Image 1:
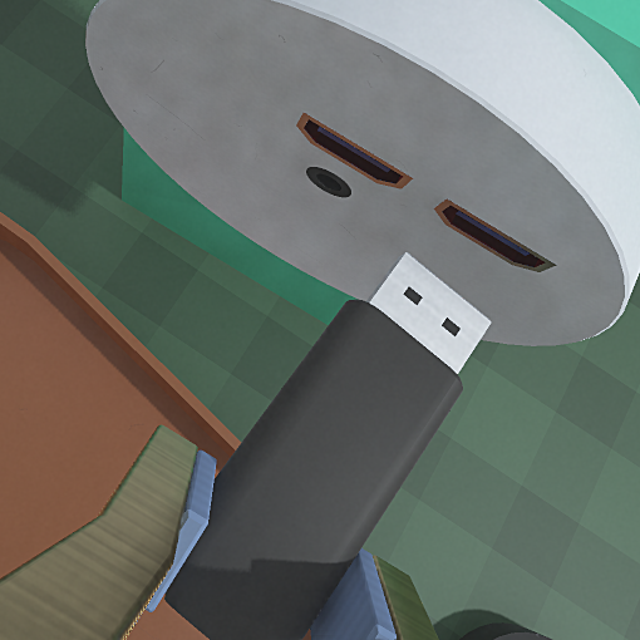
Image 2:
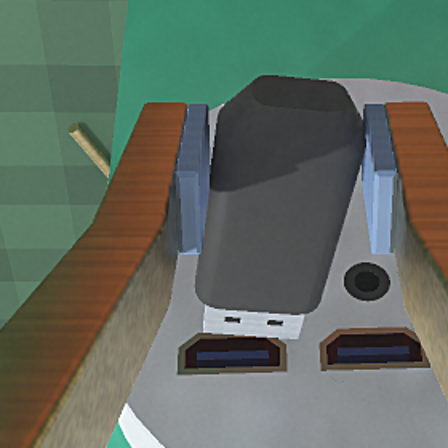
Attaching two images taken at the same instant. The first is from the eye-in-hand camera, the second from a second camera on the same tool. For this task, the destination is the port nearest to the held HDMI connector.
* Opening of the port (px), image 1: (490, 238)
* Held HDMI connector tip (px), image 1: (442, 288)
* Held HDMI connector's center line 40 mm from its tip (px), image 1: (257, 556)
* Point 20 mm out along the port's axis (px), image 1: (427, 366)
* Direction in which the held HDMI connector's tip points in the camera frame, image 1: [0.60, -0.72, 0.35]
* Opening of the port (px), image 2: (232, 352)
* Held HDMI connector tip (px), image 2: (250, 323)
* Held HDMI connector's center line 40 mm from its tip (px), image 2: (288, 147)
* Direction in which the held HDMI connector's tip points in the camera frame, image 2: [-0.14, 0.68, 0.72]
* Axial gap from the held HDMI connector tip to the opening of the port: 10 mm
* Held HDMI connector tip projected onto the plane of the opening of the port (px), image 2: (252, 360)
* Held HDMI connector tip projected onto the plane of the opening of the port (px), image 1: (475, 223)

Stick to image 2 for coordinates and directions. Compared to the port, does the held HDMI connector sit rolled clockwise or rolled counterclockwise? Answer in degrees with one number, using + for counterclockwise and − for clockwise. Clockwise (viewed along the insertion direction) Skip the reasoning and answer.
-2

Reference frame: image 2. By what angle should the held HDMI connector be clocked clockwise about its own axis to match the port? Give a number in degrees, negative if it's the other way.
-2

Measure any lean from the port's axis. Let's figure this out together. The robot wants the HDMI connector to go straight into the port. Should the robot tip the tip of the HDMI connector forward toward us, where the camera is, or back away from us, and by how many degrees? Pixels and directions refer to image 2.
Forward toward us, 2 degrees.

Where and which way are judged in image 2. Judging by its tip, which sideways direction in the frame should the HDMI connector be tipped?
Right

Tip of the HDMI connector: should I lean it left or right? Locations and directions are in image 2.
Right.

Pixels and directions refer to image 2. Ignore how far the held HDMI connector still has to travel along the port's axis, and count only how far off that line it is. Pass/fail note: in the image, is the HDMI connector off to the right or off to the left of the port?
Off to the right

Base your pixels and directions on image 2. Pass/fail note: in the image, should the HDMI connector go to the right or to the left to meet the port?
To the left

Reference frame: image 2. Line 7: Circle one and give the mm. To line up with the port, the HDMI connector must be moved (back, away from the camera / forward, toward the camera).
Back, away from the camera, 2 mm

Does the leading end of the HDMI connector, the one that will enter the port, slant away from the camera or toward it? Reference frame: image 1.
away

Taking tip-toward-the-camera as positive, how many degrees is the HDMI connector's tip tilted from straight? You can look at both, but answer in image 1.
-3 degrees
